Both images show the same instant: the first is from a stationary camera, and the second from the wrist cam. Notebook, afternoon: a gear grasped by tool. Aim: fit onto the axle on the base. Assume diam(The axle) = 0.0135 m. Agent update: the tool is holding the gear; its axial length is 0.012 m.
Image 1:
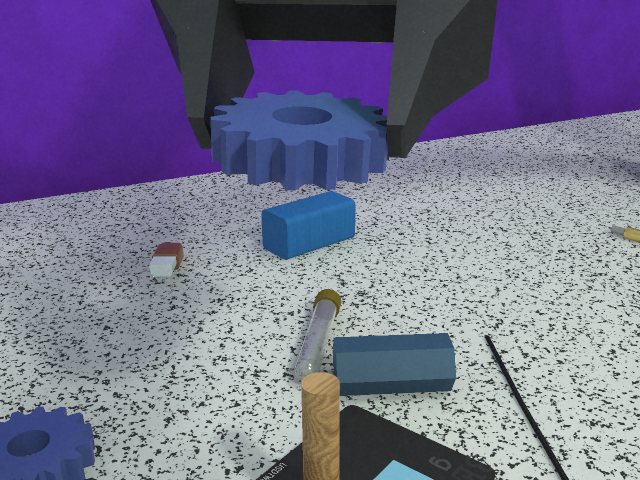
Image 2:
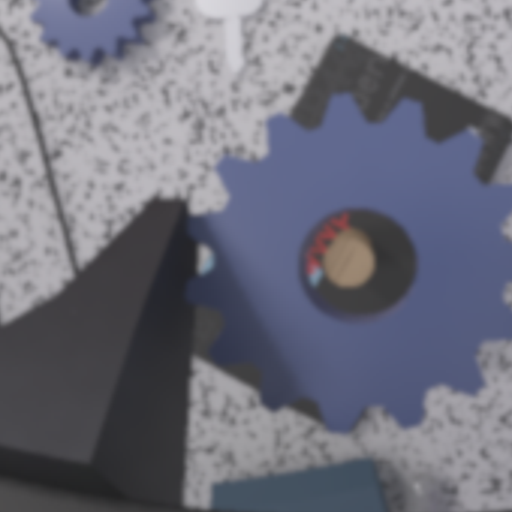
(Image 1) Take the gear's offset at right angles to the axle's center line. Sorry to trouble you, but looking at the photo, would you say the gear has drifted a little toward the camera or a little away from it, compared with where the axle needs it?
toward

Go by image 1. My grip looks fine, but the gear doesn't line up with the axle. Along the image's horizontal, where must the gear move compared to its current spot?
To the right of it.

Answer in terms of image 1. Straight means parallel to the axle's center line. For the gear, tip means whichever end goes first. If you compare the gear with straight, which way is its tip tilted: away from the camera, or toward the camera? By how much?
Away from the camera, 4 degrees

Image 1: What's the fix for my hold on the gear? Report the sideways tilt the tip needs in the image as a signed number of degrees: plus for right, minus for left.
2°

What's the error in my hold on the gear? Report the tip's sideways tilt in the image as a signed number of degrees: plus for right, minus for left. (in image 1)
-2°
